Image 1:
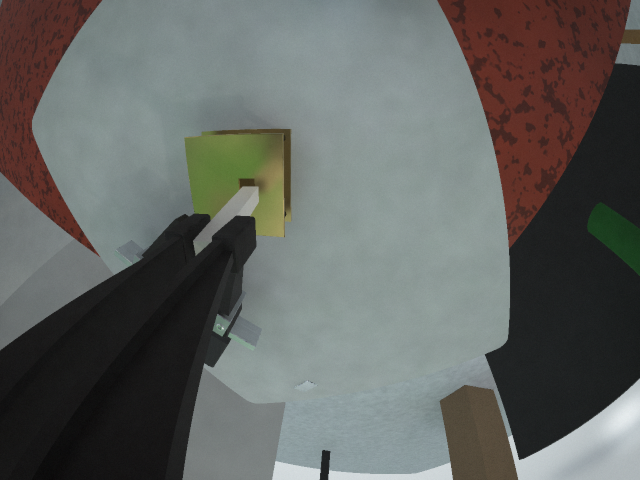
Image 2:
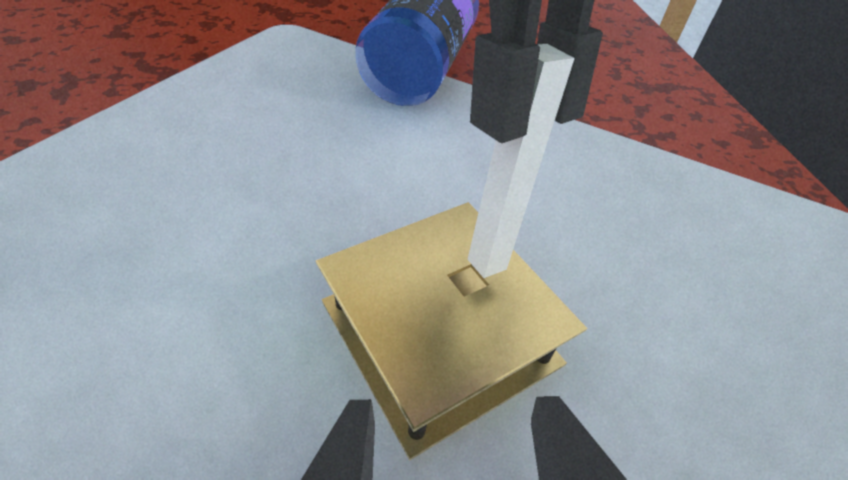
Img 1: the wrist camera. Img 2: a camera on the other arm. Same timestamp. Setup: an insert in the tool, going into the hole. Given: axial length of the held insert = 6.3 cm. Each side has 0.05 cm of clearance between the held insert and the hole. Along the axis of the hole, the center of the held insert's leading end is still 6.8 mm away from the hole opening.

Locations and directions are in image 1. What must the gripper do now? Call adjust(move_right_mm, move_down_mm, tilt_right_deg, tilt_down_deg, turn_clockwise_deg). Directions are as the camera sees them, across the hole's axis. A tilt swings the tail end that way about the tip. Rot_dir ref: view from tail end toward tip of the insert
adjust(-4.5, -2.0, -5, 3, -1)

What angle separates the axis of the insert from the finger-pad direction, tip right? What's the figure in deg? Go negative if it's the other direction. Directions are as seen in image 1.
-5
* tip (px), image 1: (250, 194)
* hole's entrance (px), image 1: (246, 186)
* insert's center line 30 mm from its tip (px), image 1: (234, 214)
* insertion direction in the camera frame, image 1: [0.07, -0.49, 0.87]
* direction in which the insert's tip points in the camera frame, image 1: [-0.02, -0.44, 0.90]
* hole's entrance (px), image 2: (467, 279)
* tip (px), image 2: (487, 264)
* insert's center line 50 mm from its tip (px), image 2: (529, 110)
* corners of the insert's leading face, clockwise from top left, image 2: (467, 259), (489, 251), (506, 269), (483, 278)
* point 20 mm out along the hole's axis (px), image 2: (477, 235)
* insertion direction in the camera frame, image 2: [-0.07, 0.68, 0.73]
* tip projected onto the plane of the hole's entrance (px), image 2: (483, 278)
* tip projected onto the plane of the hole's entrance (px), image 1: (254, 189)

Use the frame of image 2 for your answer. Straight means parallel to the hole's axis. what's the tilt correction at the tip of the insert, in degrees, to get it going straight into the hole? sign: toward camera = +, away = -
-6°

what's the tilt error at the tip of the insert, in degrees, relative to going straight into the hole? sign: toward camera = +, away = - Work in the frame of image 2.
+6°

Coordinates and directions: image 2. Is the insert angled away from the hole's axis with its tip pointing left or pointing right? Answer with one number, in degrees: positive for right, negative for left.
-1
